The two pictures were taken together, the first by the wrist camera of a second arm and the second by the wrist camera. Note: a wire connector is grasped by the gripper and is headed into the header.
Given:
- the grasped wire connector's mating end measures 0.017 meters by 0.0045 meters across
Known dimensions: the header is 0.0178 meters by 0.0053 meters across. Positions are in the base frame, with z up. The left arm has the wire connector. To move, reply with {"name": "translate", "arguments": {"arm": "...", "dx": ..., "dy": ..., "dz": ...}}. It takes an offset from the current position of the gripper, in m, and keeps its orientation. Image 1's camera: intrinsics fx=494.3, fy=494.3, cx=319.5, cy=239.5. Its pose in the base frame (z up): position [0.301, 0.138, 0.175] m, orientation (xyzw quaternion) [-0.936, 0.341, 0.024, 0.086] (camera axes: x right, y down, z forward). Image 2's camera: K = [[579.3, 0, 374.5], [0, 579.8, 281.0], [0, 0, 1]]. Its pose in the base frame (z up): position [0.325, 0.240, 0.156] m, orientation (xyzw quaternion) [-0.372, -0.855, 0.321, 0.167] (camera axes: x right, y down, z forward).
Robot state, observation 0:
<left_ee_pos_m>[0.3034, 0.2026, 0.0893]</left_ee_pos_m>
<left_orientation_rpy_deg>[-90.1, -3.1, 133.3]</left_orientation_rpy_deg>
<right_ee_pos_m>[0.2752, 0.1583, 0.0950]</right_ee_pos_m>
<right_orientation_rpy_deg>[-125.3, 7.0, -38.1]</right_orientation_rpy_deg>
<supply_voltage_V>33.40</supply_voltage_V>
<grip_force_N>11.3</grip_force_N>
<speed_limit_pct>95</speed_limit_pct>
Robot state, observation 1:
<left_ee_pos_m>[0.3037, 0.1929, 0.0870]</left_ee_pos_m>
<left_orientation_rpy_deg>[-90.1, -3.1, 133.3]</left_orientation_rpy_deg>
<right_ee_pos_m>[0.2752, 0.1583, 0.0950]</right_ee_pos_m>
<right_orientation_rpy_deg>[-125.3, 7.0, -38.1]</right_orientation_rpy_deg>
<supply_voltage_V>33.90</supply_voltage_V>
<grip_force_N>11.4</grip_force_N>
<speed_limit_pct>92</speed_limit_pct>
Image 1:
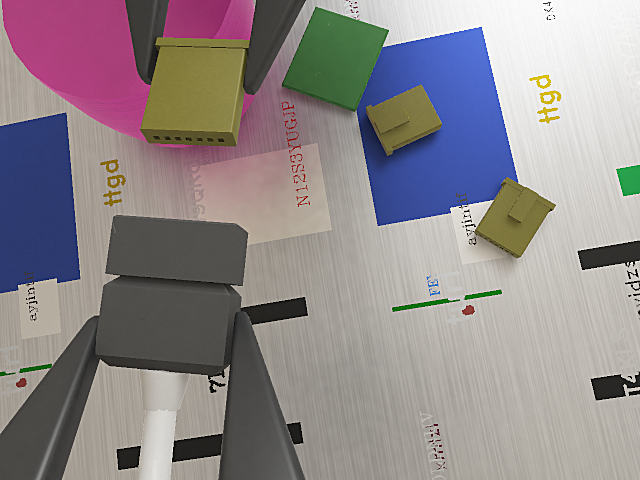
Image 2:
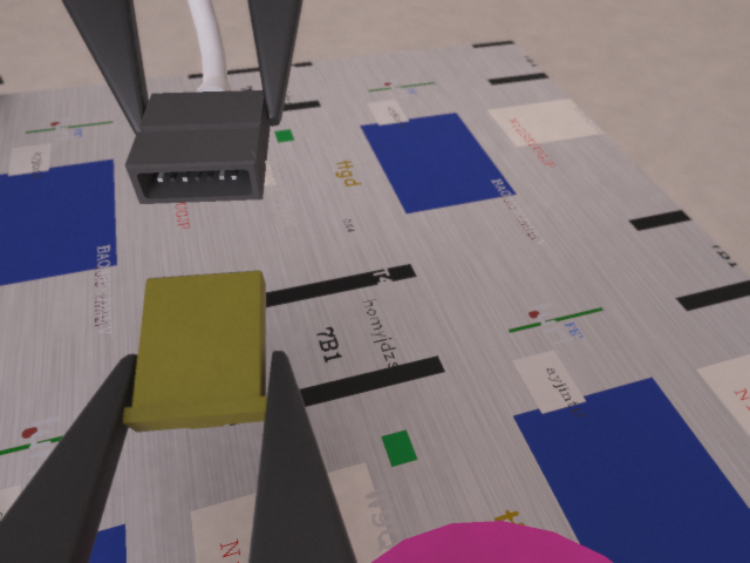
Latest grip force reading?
11.4 N
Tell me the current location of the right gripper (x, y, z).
[0.2752, 0.1583, 0.0950]
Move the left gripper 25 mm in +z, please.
{"name": "translate", "arguments": {"arm": "left", "dx": 0.0000, "dy": 0.0000, "dz": 0.0250}}
